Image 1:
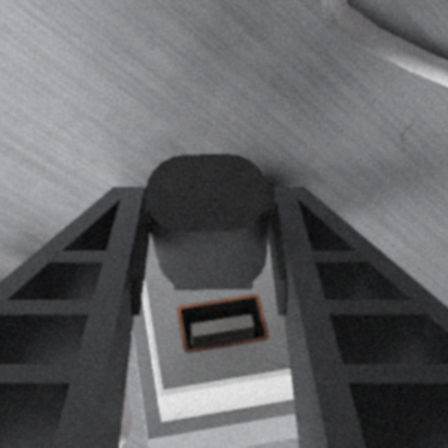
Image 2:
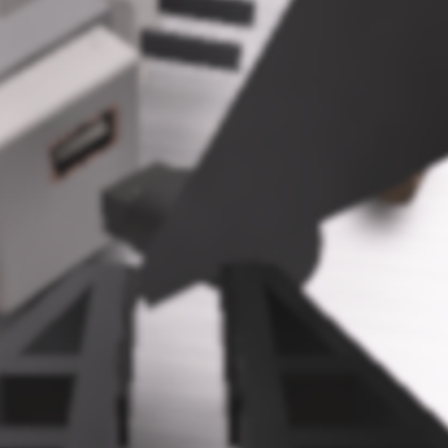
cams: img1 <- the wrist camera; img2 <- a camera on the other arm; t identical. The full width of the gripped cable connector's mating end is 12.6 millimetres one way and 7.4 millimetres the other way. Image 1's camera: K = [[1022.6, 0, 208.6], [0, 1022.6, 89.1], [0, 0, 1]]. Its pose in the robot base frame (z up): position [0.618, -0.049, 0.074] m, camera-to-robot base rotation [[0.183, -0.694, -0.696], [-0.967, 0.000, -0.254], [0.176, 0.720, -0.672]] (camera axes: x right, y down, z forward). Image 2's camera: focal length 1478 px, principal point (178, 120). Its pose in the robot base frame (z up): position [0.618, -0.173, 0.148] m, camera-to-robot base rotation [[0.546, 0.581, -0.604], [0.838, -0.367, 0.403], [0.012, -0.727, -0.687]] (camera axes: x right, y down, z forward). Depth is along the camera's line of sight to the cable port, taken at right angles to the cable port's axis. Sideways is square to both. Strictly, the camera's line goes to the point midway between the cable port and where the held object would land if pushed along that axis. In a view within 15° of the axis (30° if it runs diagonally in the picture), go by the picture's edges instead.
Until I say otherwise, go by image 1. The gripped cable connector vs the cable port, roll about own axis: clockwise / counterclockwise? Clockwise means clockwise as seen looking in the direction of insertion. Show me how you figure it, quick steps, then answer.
Across its tip, its midline runs from (174, 268) to (252, 267)
Matched to the cable port, that would run from (175, 275) to (252, 260)
So it's rolled about 10° clockwise
Answer: Clockwise
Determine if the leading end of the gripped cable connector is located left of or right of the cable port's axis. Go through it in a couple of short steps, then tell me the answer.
Tip at (213, 268), cable port at (222, 322)
Gap along the axis ≈ 9.4 mm
Pushed straight in, it lands at (213, 299)
Its miss has a component of 8.7 px left
Scale that way ≈ 6.02 px/mm
Offset = 8.7 / 6.02 = 1.4 mm
Answer: Left
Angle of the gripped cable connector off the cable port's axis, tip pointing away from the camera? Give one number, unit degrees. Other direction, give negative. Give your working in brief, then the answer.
If it were straight, the gripped cable connector would be seen about 33° from end-on
It's seen about 19° from end-on
Its tail end leans 33 - 19 = 14° closer to the camera, so its tip points farther from the camera
Answer: +14
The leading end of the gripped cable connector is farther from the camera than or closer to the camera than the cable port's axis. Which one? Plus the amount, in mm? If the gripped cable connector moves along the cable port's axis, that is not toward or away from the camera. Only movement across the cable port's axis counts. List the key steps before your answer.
Image 1: tip at (213, 268), cable port at (222, 322)
Image 2: tip at (129, 195), cable port at (84, 143)
Let g be the gap along the axis, d the offset away from image 1's camera, and s the offset to the right in image 1
s ≈ -1.4 mm
In image 1 it looks 8.6 mm out along the axis: 0.5 g + 0.86 d + 0.01 s = 8.6
In image 2 it looks 10.2 mm out along the axis: 0.83 g + 0.4 d - 0.38 s = 10.2
Solving: g = 9.5 mm, d = 4.5 mm
Answer: 4.5 mm farther
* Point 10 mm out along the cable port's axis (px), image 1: (222, 290)
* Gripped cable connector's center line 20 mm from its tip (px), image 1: (209, 223)
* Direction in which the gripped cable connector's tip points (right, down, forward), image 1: [0.04, 0.48, 0.88]
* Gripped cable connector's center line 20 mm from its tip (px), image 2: (227, 237)
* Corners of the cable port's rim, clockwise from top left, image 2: (51, 146), (115, 105), (116, 141), (53, 182)
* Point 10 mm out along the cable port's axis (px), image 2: (128, 177)
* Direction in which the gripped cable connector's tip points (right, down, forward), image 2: [-0.73, -0.27, 0.63]
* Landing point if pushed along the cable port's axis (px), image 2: (88, 163)
